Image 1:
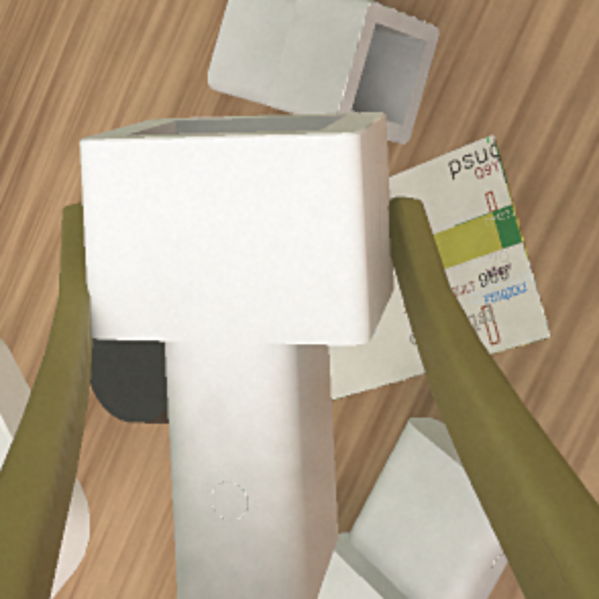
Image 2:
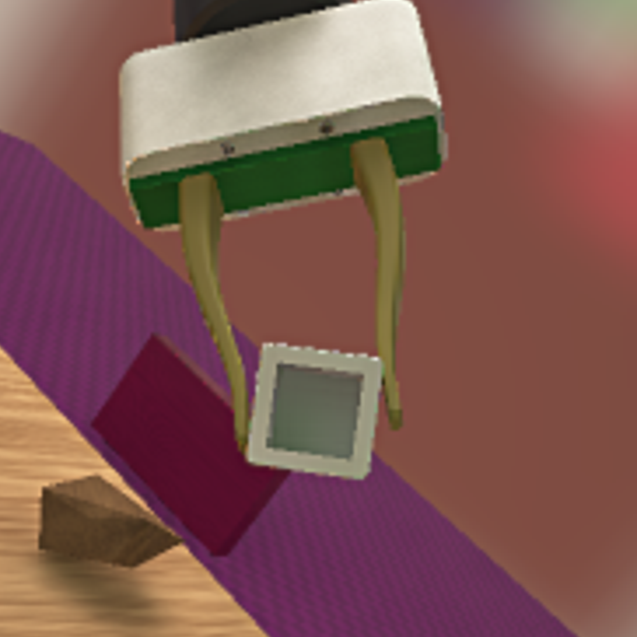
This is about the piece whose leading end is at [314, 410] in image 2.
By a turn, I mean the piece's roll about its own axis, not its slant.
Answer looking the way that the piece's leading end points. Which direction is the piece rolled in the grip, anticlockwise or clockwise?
anticlockwise
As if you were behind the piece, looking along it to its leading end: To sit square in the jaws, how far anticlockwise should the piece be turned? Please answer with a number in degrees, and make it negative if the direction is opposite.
-18
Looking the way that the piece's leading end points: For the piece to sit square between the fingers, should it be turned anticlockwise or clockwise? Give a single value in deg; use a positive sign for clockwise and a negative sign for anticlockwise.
18
